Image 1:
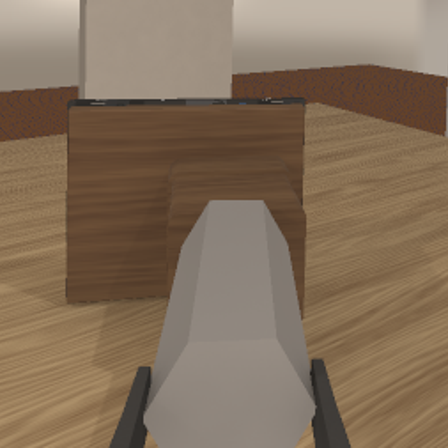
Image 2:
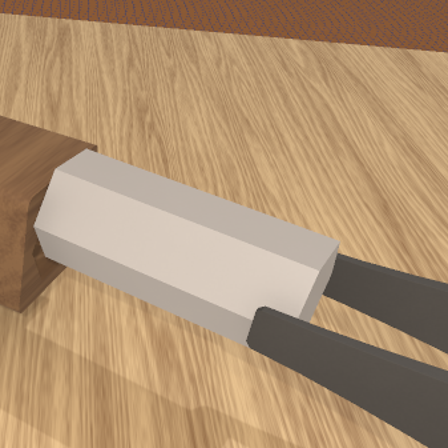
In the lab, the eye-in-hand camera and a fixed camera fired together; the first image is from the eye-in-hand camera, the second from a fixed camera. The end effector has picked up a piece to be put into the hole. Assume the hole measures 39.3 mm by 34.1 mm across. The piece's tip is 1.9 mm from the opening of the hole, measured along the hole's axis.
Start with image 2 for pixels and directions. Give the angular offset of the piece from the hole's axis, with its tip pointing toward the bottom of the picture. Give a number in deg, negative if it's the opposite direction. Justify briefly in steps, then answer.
Tip at (65, 203)
50 mm back along its center line: (200, 258)
If it were straight, that would be at (205, 251)
The difference has a component of 7.9 px toward the bottom of the picture
At about 3.22 px/mm, that's 7.9 / 3.22 = 2.5 mm
Its rear end leans asin(2.5 / 50) = 3° that way, so its tip points toward the top of the picture
=> -3

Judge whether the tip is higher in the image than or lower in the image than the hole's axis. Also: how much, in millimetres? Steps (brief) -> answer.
Tip at (65, 203), hole at (59, 228)
Gap along the axis ≈ 1.9 mm
Pushed straight in, it lands at (60, 201)
Its miss has a component of 25.4 px toward the top of the picture
Scale that way ≈ 2.91 px/mm
Offset = 25.4 / 2.91 = 8.7 mm
=> 8.7 mm higher

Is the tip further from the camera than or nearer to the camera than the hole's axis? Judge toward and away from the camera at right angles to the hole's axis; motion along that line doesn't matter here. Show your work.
Image 2: tip at (65, 203), hole at (59, 228)
Image 1: tip at (235, 244), hole at (238, 271)
Let g be the gap along the axis, d the offset away from image 2's camera, and s the offset downward in image 2
s ≈ -8.7 mm
In image 2 it looks -0.8 mm out along the axis: 0.94 g + 0.35 d + 0.01 s = -0.8
In image 1 it looks 0.7 mm across the axis (right is positive): 0.73 d - 0.69 s = 0.7
Solving: g = 1.9 mm, d = -7.3 mm
=> Nearer

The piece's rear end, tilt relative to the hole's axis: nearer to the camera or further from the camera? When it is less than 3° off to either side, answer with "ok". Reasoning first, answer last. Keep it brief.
If it were straight, the piece would be seen about 70° from end-on
It's seen about 65° from end-on
Its rear end leans 70 - 65 = 5° nearer to the camera, so its tip points further from the camera
=> Nearer

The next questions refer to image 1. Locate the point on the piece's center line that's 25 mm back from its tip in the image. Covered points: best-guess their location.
(234, 278)

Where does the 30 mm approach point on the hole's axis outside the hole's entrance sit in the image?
(245, 316)

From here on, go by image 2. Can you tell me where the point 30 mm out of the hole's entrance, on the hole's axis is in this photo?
(137, 256)

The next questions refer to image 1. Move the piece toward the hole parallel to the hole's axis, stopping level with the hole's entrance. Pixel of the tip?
(235, 242)
